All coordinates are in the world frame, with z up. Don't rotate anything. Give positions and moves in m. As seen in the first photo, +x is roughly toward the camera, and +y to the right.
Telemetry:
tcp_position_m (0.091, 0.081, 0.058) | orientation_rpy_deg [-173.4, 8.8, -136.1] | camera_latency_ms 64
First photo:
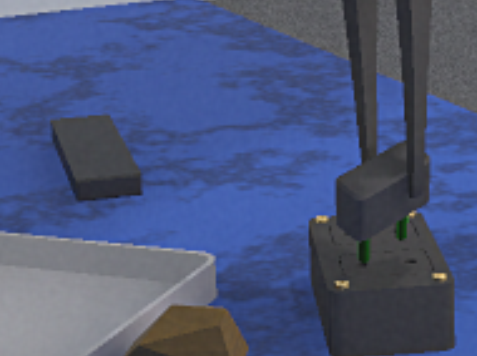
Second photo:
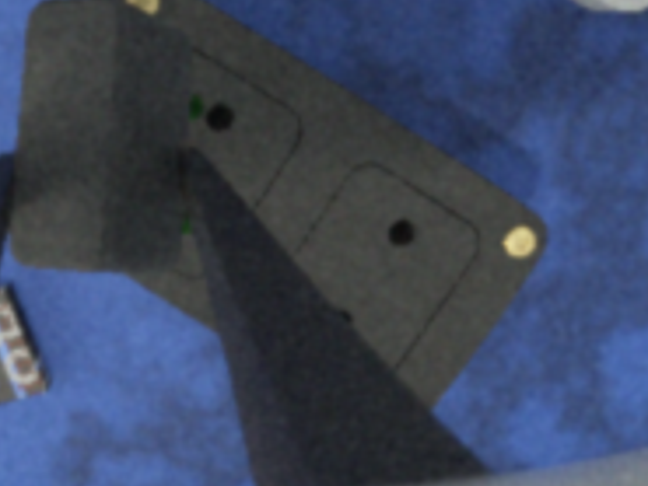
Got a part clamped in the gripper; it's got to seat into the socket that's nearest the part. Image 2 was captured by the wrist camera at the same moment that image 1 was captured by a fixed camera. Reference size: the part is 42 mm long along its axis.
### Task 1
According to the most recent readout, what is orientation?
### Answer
[-173.4, 8.8, -136.1]
